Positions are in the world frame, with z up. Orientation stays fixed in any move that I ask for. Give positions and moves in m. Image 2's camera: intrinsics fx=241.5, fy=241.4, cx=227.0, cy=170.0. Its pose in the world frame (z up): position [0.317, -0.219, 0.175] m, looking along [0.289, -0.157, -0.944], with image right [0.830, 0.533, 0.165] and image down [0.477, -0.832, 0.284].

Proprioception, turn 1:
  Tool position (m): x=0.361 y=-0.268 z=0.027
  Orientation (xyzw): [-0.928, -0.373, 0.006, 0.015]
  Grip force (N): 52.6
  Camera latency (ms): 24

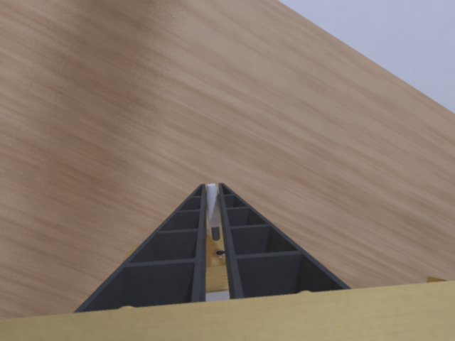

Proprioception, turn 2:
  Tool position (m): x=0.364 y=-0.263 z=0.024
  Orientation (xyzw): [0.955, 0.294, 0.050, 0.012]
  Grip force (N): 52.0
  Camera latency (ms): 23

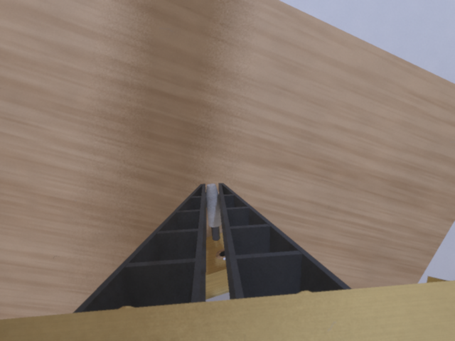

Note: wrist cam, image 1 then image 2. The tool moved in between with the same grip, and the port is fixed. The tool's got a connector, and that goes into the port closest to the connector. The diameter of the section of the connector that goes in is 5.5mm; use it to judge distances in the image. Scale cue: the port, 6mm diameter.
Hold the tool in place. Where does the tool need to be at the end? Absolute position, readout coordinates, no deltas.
x=0.364 y=-0.263 z=0.024

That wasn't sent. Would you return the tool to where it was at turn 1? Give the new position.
x=0.361 y=-0.268 z=0.027
